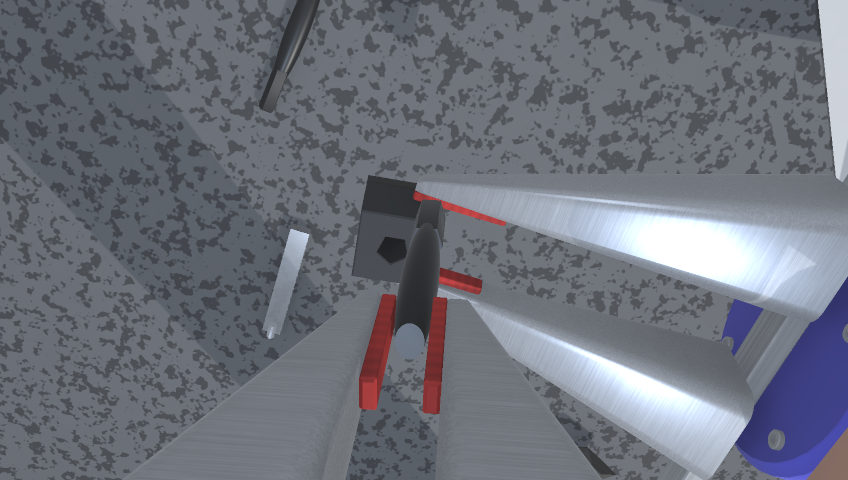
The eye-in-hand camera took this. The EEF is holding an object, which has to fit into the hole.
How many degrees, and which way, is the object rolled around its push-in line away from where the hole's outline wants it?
9° counterclockwise.
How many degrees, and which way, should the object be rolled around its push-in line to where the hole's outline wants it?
9° clockwise.
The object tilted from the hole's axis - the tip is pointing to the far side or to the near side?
far side
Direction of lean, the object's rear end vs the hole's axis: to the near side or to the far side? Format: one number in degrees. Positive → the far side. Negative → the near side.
-6
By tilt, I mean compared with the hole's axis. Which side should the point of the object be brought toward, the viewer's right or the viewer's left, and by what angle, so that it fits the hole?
The viewer's left, 4°
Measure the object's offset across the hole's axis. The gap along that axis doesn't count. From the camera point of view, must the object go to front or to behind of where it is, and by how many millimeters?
To behind, 11.2 mm
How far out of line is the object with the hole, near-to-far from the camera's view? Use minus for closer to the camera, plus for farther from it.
-11.2 mm
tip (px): (431, 211)
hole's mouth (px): (392, 250)
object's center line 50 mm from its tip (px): (414, 310)
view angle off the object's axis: 19°
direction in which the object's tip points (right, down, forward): [0.06, -0.37, 0.93]
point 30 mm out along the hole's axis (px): (386, 320)
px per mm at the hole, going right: 4.1
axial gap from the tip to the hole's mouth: 0.0006 m
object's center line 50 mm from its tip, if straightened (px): (434, 337)
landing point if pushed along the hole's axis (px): (431, 210)
